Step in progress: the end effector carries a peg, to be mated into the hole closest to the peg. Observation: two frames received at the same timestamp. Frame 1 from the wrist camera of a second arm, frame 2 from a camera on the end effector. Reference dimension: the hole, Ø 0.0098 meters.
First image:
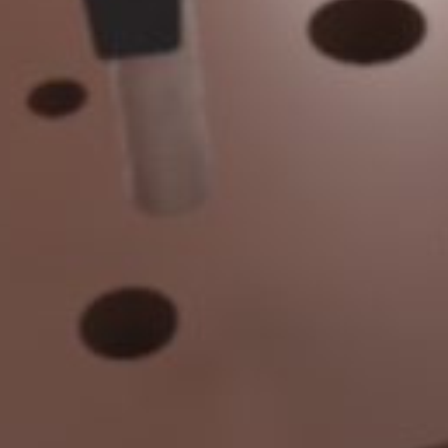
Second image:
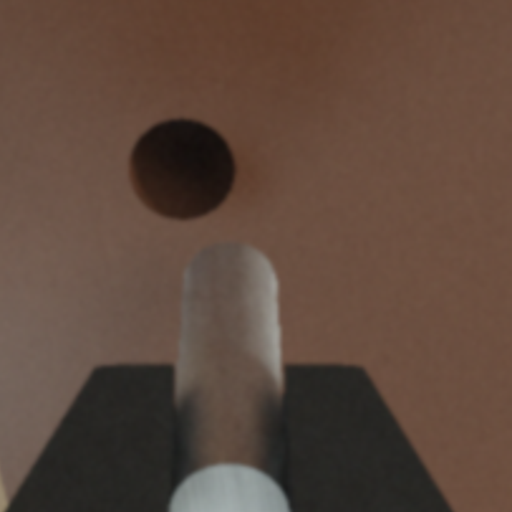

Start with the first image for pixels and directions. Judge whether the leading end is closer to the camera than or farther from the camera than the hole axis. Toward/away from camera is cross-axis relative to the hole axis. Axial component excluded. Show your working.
The first image: leading end at (170, 188), hole at (128, 323)
The second image: leading end at (229, 284), hole at (181, 170)
Let g be the gap along the axis, d the offset away from the first image's camera, and s the offset to the right in the first image
s ≈ 5.6 mm
In the first image it looks 11.7 mm out along the axis: 0.71 g + 0.71 d - 0.01 s = 11.7
In the second image it looks 4.8 mm across the axis (right is positive): 1.0 d + 0.09 s = 4.8
Solving: g = 12.3 mm, d = 4.3 mm
Final answer: farther

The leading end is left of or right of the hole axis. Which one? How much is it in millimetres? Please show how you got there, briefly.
Leading end at (170, 188), hole at (128, 323)
Gap along the axis ≈ 12.4 mm
Pushed straight in, it lands at (181, 283)
Its miss has a component of 57.8 px right
Scale that way ≈ 10.36 px/mm
Offset = 57.8 / 10.36 = 5.6 mm
Final answer: 5.6 mm right
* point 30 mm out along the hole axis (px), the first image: (93, 77)
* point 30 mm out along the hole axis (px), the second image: (171, 319)
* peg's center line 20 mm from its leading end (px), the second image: (229, 399)
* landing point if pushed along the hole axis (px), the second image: (229, 226)
